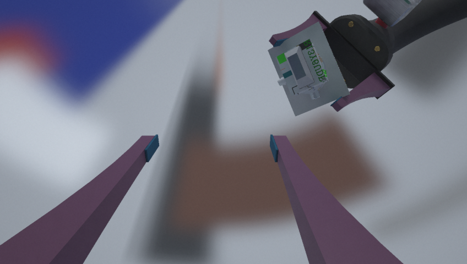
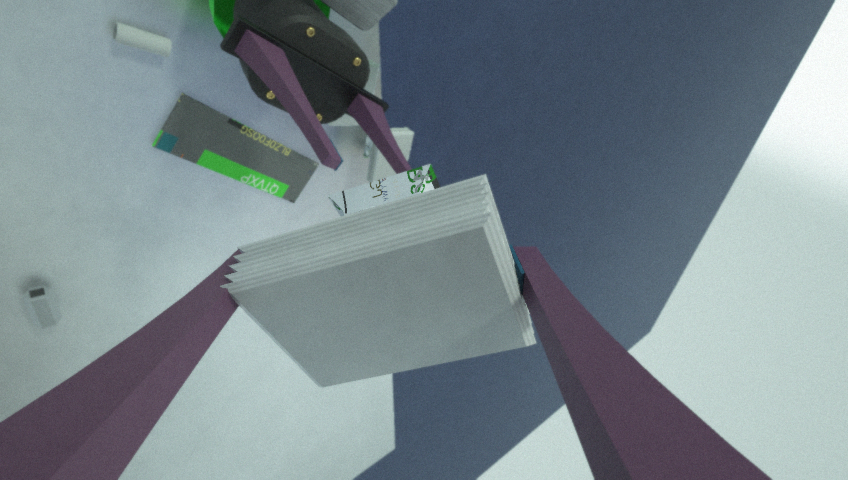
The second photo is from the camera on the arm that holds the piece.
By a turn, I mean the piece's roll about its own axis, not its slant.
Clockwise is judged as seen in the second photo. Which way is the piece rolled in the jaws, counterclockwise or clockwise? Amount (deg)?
Counterclockwise, 19.9°
